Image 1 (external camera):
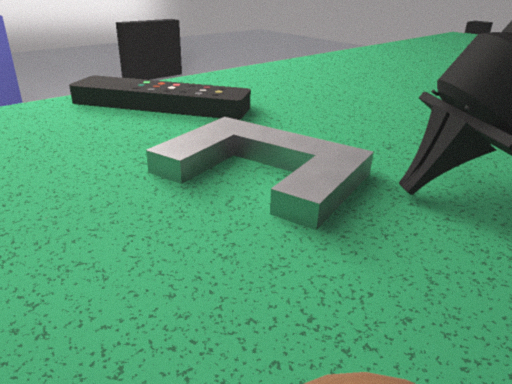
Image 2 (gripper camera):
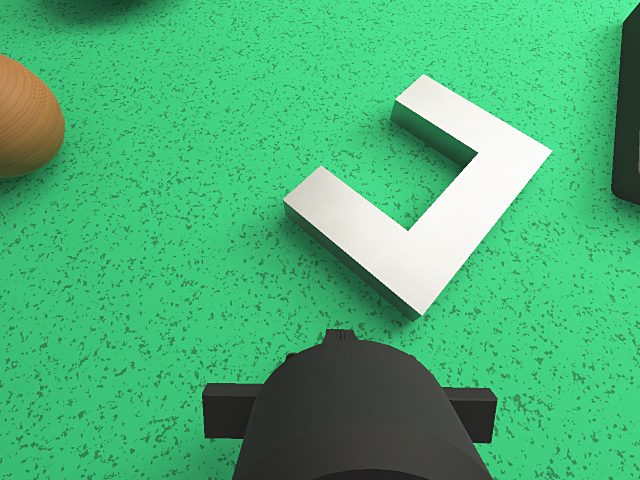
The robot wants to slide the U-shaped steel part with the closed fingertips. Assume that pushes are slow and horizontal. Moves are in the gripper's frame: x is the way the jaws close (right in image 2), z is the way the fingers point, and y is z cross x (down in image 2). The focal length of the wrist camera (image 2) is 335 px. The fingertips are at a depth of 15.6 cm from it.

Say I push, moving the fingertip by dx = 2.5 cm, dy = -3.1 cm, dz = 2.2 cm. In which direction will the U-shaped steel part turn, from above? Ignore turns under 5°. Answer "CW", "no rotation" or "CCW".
no rotation

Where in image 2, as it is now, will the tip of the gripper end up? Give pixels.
[387, 258]

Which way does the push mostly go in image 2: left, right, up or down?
up

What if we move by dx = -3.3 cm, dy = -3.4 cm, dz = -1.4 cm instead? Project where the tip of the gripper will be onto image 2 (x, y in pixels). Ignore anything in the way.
[263, 270]

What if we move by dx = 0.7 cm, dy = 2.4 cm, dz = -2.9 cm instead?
[358, 424]
